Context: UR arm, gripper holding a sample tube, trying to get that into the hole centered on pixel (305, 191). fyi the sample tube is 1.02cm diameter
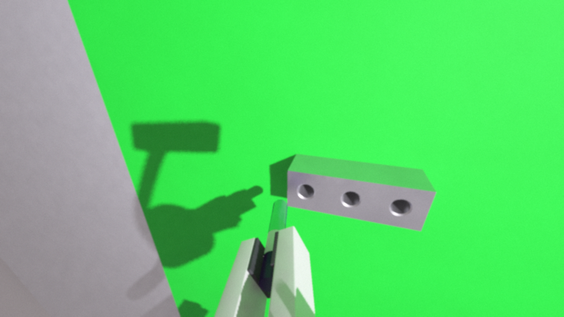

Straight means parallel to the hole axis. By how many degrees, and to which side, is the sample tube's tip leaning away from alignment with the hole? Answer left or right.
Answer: 11 degrees, left
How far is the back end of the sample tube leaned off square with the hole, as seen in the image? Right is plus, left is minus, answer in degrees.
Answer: 11°
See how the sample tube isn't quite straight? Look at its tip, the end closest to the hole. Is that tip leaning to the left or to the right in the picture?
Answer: Left
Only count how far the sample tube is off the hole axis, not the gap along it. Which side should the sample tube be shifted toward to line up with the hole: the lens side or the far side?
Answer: the lens side
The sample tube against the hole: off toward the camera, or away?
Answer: away
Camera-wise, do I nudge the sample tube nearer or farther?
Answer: nearer
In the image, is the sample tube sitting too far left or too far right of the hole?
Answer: Left
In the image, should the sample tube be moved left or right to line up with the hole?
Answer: Right
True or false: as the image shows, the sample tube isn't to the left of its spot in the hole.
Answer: False
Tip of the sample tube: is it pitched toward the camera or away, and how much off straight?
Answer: Away, 5°
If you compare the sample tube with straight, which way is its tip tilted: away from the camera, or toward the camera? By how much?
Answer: Away from the camera, 5 degrees
